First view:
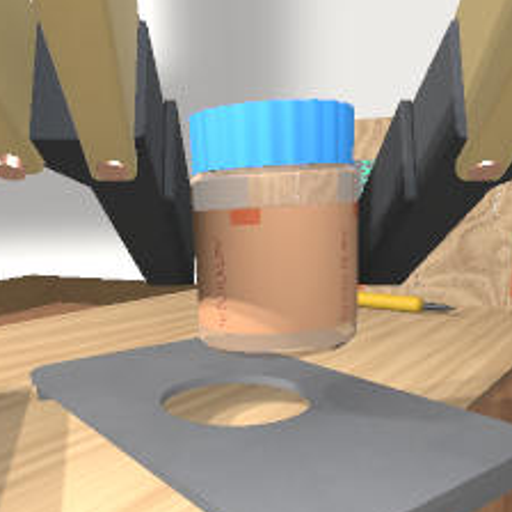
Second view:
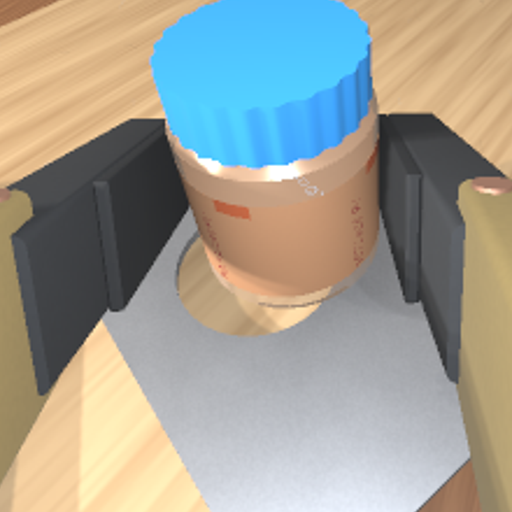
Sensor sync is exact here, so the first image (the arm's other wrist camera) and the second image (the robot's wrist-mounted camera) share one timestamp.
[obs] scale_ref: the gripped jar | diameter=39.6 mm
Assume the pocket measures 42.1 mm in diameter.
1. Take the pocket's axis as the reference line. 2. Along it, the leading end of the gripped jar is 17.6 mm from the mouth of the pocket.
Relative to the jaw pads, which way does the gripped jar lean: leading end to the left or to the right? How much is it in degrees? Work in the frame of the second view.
Right, 3°
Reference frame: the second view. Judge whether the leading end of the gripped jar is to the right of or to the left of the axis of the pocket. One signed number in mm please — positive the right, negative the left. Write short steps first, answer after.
Leading end at (294, 239), pocket at (257, 263)
Gap along the axis ≈ 17.6 mm
Pushed straight in, it lands at (298, 283)
Its miss has a component of 38.6 px to the right
Scale that way ≈ 3.91 px/mm
Offset = 38.6 / 3.91 = 9.9 mm
So: +9.9
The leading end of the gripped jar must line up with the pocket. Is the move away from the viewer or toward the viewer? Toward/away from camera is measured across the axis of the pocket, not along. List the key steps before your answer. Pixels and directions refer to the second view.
The second view: leading end at (294, 239), pocket at (257, 263)
The first view: leading end at (278, 340), pocket at (236, 396)
Let g be the gap along the axis, d the offset away from the second view's camera, and s the offset to the right in the second view
s ≈ 9.9 mm
In the second view it looks 3.7 mm out along the axis: 0.61 g + 0.79 d - 0.04 s = 3.7
In the first view it looks 14.3 mm out along the axis: 0.94 g + 0.33 d + 0.05 s = 14.3
Solving: g = 17.7 mm, d = -8.4 mm
So: Away
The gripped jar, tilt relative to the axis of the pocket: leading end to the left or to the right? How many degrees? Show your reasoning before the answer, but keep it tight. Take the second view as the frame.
Leading end at (294, 239)
50 mm back along its center line: (263, 57)
If it were straight, that would be at (275, 57)
The difference has a component of 11.6 px to the left
At about 5.75 px/mm, that's 11.6 / 5.75 = 2.0 mm
Its rear end leans asin(2.0 / 50) = 2° that way, so its leading end points to the right
So: Right, 2°
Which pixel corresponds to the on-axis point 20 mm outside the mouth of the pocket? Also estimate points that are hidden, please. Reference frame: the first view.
(235, 325)
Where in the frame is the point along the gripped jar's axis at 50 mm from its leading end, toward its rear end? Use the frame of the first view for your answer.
(271, 128)
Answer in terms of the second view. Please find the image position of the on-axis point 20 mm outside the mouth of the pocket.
(247, 212)
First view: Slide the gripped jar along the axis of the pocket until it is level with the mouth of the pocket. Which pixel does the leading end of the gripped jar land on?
(277, 404)
